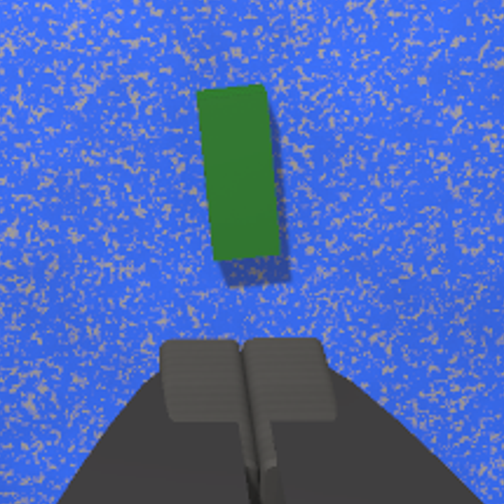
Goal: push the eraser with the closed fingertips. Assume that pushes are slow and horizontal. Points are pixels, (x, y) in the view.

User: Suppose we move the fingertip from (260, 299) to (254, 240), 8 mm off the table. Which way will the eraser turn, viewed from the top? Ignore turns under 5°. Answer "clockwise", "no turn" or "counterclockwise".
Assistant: no turn
